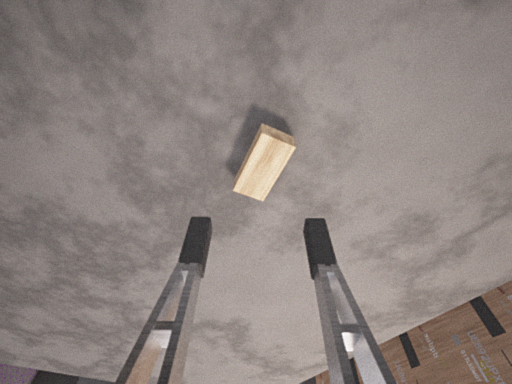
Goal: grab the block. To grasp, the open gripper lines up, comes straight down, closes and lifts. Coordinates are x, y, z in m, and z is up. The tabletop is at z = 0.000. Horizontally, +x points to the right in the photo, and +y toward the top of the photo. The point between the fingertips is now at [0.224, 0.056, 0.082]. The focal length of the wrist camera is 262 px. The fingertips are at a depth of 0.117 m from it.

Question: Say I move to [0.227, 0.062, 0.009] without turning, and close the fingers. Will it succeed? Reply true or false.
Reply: false
